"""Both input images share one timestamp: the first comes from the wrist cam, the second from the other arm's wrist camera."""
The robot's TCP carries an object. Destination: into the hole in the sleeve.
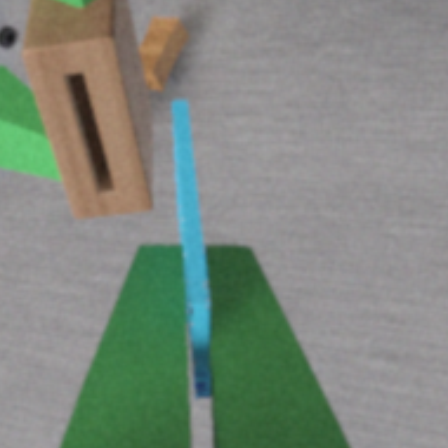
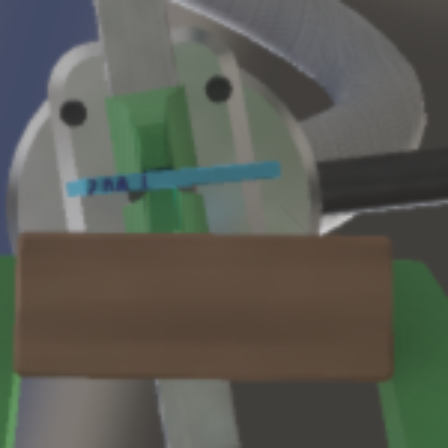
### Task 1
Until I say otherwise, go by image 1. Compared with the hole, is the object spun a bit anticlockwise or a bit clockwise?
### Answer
clockwise

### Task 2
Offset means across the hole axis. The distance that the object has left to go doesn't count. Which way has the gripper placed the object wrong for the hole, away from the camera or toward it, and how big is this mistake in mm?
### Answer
Toward the camera, 2 mm.

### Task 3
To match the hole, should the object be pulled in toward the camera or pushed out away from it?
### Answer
Pushed out

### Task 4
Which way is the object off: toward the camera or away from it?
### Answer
Toward the camera, 2 mm.

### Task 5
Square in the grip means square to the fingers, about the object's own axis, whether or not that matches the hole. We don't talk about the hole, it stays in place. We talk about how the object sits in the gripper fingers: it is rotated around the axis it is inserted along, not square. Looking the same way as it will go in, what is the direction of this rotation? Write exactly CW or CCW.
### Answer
CCW

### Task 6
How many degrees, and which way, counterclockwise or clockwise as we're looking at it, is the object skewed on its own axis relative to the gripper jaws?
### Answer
4 degrees counterclockwise

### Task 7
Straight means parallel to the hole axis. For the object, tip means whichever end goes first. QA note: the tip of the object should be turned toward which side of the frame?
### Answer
Right

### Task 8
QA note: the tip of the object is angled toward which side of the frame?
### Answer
Left

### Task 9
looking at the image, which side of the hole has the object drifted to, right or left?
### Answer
right

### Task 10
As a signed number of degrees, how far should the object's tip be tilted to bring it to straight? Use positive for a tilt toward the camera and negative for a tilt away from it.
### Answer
-7°

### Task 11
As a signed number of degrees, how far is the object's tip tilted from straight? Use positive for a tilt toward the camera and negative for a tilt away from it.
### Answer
+7°
